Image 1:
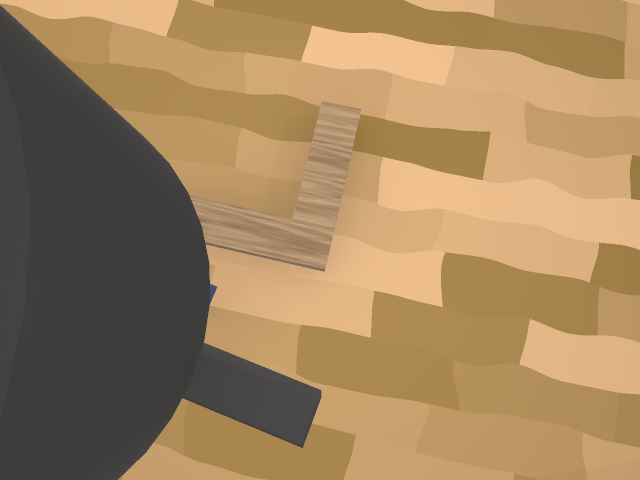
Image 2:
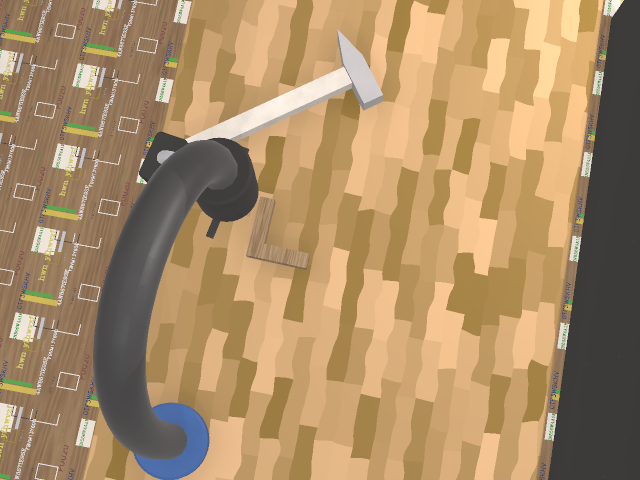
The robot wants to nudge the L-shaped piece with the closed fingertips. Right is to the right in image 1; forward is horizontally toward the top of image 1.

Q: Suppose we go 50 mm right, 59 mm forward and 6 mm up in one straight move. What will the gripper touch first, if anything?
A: The L-shaped piece
